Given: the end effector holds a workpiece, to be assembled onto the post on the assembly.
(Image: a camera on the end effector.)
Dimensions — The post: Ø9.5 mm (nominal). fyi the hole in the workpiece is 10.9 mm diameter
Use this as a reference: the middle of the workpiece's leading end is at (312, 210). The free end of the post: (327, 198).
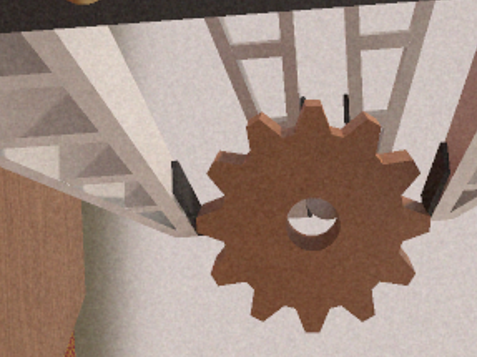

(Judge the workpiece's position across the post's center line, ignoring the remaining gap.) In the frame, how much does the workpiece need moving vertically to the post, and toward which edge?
2 mm, toward the top edge
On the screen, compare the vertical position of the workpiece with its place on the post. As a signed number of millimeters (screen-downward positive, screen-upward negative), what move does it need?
-2 mm
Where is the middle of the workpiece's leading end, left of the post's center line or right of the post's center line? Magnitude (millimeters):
left, 3 mm
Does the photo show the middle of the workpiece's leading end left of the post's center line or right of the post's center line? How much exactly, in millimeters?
left, 3 mm
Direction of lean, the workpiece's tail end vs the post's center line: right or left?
right
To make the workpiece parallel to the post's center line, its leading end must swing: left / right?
right
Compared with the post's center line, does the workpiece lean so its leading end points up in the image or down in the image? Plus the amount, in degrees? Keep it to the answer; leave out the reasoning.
up, 7°
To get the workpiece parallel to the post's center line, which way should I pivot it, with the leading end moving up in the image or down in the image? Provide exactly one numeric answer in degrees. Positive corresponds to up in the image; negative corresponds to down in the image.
-7
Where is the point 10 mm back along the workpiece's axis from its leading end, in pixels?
(312, 222)
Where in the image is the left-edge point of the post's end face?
(305, 198)
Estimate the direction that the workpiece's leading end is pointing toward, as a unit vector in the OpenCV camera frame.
[0.02, -0.33, 0.95]
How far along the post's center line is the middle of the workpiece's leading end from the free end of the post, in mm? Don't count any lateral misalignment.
Hard to tell from nearly end-on: roughly 0 to 16 mm. A side view would settle it.
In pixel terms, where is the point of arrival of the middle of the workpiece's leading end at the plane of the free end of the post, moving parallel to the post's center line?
(313, 207)
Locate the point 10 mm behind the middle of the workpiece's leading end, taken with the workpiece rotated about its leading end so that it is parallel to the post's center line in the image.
(310, 216)
